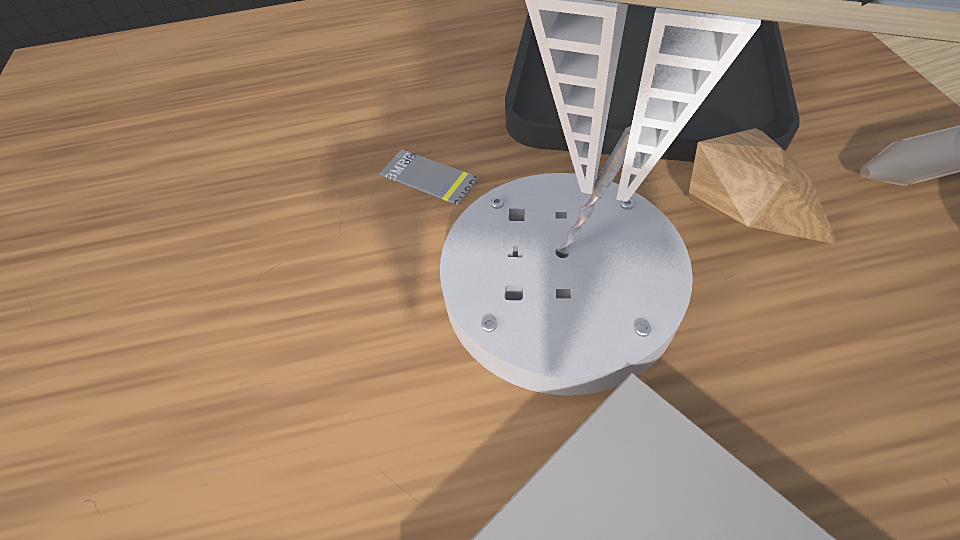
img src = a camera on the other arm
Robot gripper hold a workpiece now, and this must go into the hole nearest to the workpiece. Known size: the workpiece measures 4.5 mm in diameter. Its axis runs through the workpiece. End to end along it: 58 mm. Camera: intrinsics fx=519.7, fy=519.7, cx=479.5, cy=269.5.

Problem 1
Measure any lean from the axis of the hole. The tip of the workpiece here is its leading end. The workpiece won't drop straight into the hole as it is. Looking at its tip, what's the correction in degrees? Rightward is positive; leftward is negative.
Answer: +16°

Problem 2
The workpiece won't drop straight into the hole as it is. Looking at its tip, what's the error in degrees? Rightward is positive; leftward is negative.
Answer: -16°

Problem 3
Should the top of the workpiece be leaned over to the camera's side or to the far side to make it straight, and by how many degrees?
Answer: To the camera's side, 3 degrees.
